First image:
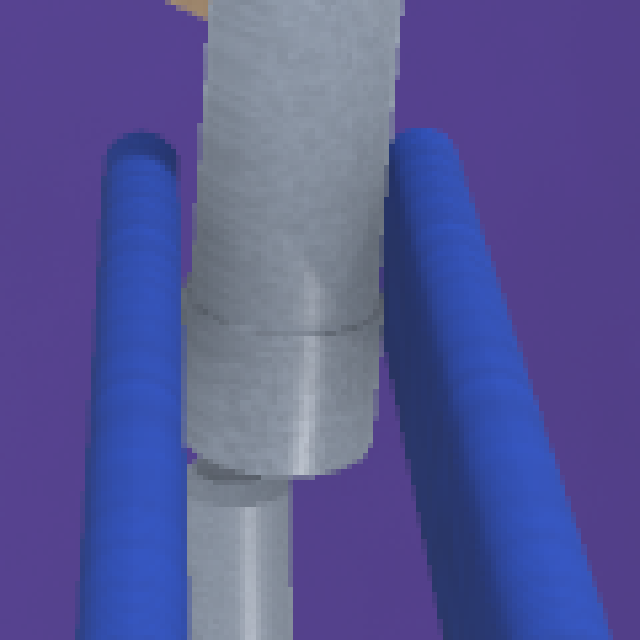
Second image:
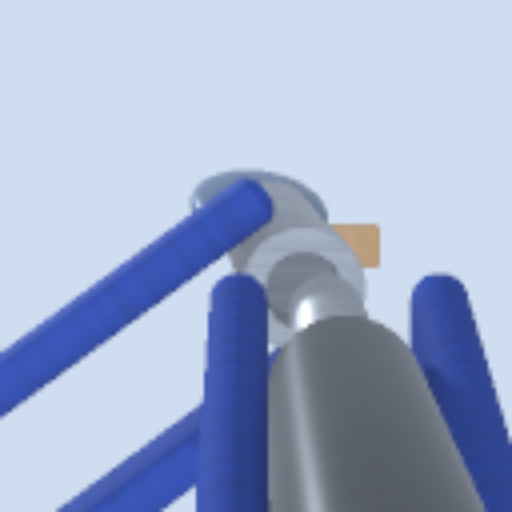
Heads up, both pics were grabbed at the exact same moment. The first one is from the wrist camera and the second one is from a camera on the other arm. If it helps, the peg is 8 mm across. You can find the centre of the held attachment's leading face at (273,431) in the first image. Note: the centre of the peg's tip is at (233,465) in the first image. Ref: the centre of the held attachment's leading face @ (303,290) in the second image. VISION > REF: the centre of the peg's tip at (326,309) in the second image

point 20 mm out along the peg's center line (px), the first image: (230,194)
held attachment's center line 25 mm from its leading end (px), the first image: (298,91)
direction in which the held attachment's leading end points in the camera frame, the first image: [-0.06, 0.97, 0.23]
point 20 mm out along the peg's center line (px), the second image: (320,283)
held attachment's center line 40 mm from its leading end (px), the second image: (272,234)
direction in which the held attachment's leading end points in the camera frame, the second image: [0.08, 0.05, -1.00]
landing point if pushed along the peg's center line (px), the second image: (304,294)
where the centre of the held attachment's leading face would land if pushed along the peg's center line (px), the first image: (273,471)

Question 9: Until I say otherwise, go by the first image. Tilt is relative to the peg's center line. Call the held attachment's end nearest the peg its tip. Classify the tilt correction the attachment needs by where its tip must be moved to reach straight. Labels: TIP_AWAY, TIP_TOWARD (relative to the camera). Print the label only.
TIP_TOWARD

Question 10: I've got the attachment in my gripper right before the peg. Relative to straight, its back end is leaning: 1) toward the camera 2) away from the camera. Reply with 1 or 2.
1

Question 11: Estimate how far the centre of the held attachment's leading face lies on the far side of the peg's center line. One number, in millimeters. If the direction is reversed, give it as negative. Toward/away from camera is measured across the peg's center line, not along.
-0.9

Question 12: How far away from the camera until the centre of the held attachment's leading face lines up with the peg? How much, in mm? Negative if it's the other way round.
0.9

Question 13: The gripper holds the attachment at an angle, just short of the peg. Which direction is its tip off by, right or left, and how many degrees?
Left, 4 degrees

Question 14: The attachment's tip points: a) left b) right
a
